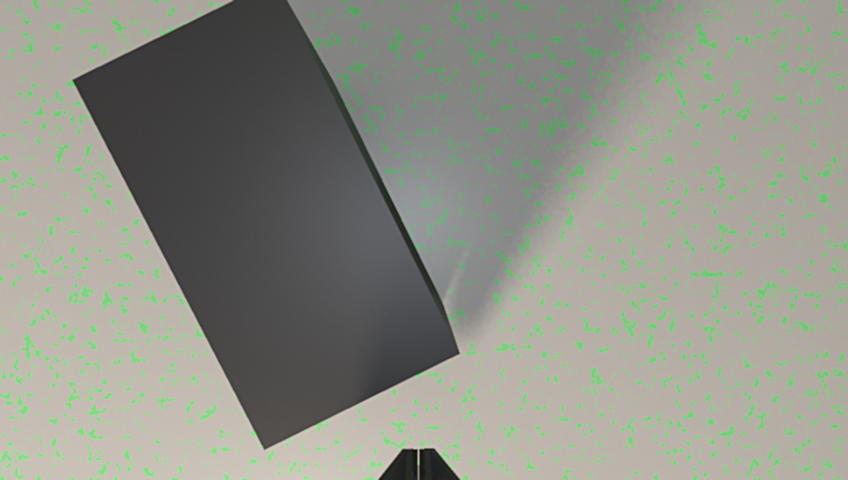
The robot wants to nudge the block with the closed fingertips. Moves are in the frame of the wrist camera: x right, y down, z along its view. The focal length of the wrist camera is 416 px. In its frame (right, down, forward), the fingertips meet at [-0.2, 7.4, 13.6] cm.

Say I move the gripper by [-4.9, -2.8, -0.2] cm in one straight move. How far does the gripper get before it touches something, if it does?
About 3.6 cm

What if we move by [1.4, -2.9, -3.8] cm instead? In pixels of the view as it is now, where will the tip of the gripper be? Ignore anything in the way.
[474, 434]

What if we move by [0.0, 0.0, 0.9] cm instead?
[418, 452]

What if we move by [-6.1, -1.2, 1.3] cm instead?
[248, 412]
